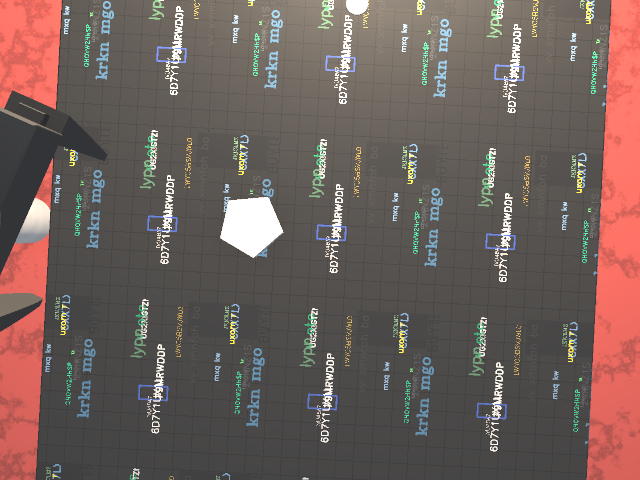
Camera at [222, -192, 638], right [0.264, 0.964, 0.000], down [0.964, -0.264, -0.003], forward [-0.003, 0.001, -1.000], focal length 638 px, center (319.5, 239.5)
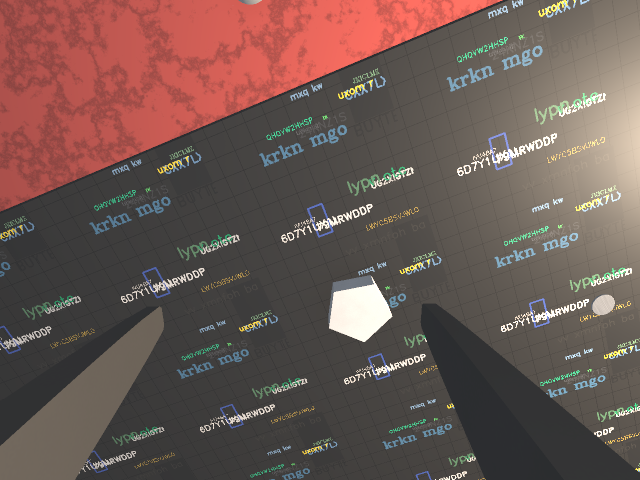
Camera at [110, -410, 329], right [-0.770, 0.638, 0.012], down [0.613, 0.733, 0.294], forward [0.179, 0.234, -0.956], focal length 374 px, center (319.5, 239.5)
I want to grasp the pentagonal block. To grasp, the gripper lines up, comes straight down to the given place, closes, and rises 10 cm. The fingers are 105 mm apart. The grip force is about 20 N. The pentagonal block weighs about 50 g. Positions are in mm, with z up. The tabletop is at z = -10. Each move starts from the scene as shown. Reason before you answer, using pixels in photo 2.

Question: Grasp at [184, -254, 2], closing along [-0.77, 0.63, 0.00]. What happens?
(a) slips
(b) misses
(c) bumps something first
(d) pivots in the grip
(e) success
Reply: Open fingertips: [306, 306] and [414, 305]
Their height above the table: 12 mm
Way in: clear.
The fingers overlap it by 10 mm from their tips.
Width at the pads: 58 mm
Once gripped, the pads press on it head-on.
Weight: about 50 g
Center of mass: [357, 307], 3 mm horizontally from the middle of where it's gripped
The pads can hold that.
Answer: e

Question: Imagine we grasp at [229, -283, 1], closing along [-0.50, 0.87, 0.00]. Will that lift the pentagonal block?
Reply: Open fingertips: [254, 294] and [356, 328]
Their height above the table: 11 mm
Way in: a finger hits the pentagonal block at [355, 337].
Answer: No
